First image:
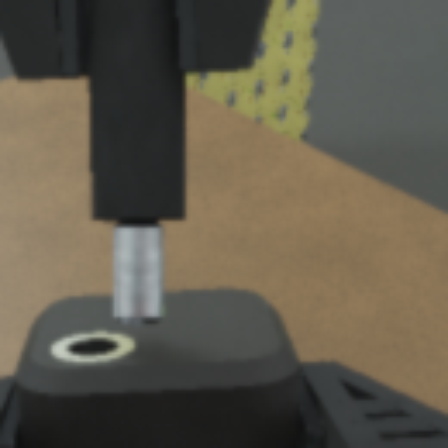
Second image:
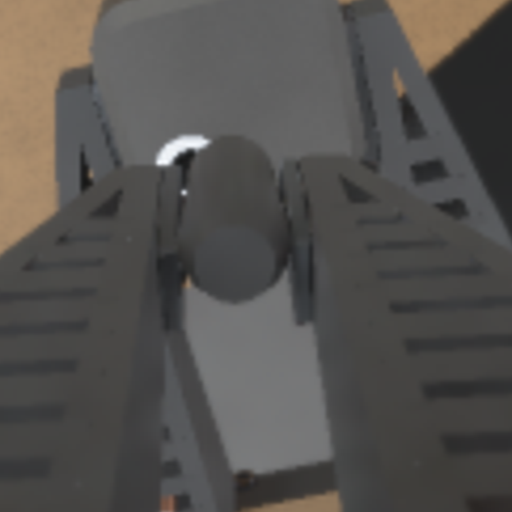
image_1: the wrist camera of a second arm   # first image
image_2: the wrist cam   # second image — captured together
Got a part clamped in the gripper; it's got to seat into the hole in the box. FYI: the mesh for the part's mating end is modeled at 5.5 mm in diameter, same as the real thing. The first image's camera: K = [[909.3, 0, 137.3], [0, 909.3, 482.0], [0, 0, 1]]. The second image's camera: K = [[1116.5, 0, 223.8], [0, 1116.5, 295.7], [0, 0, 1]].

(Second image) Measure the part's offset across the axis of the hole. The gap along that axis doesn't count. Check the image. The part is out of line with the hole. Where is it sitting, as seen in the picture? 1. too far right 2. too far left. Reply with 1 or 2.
1

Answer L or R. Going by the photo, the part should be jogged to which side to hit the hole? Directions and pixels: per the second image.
L

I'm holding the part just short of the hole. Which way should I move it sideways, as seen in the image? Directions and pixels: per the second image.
Left.

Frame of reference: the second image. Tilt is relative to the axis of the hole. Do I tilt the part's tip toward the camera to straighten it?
Yes.

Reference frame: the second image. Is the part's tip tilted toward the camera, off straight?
No.

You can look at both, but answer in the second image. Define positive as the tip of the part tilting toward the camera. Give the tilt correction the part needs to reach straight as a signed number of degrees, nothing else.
14.3

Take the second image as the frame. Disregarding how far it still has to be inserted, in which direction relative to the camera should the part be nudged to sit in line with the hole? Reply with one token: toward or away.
away

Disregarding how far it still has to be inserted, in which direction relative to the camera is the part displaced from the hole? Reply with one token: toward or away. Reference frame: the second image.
toward
